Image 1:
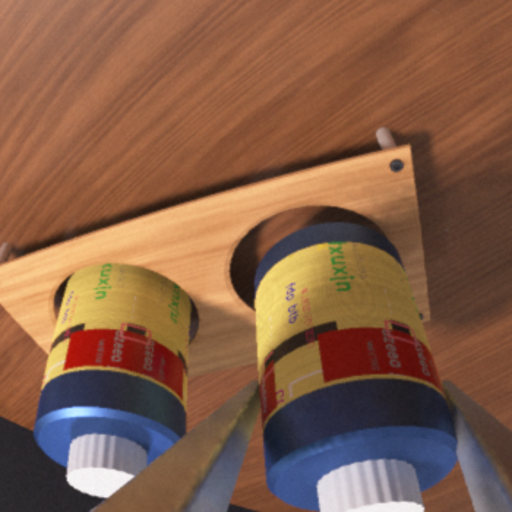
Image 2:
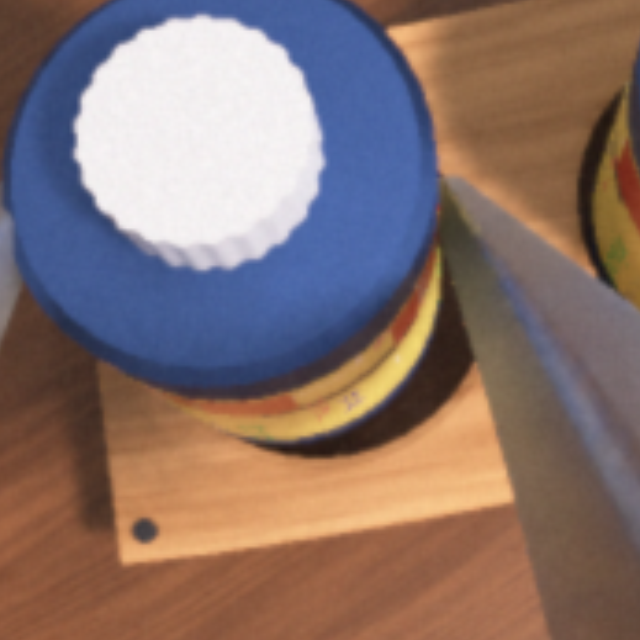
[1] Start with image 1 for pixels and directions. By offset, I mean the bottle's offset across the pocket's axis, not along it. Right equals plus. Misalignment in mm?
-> 5.8 mm

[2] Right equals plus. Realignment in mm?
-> -5.8 mm

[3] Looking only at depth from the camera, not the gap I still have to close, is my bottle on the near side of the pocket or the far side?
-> It's on the near side.
